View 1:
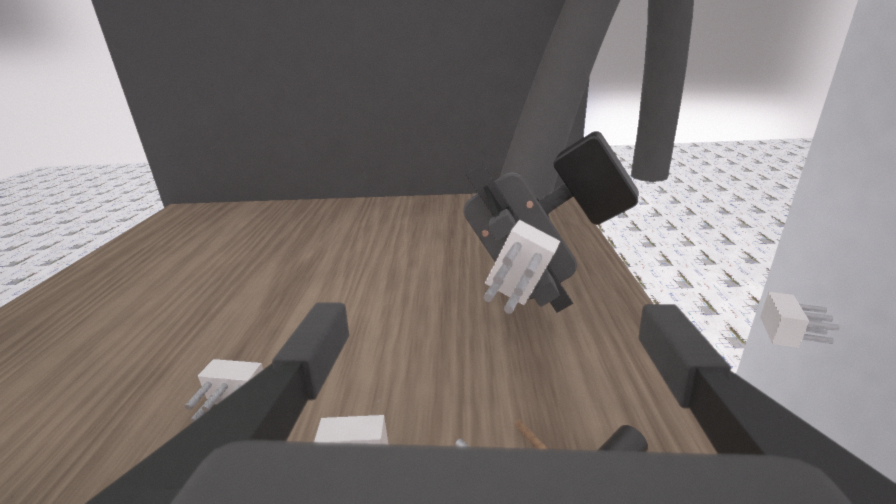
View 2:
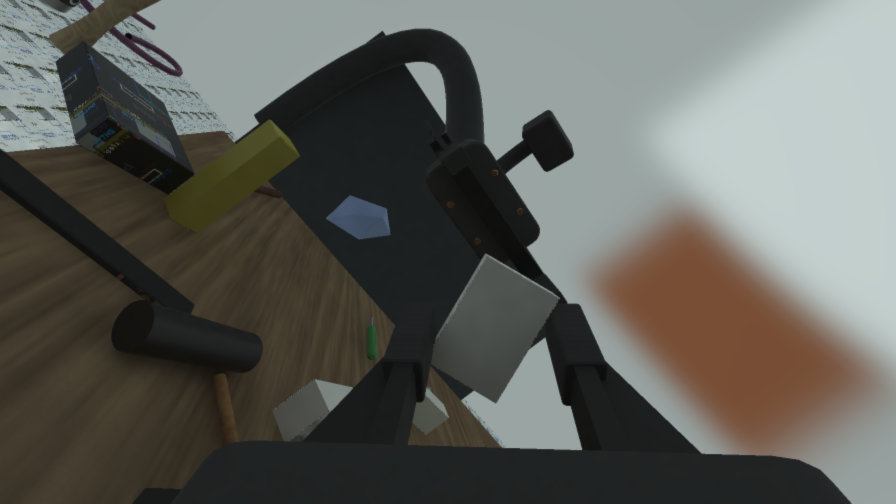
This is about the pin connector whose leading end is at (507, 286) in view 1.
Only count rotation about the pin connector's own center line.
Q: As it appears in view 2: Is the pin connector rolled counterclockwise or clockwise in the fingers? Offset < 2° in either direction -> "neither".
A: Clockwise

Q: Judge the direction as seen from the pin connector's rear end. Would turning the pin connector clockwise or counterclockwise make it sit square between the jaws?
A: Counterclockwise

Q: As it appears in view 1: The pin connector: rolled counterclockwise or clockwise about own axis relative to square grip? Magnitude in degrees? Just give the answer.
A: Counterclockwise, 31°
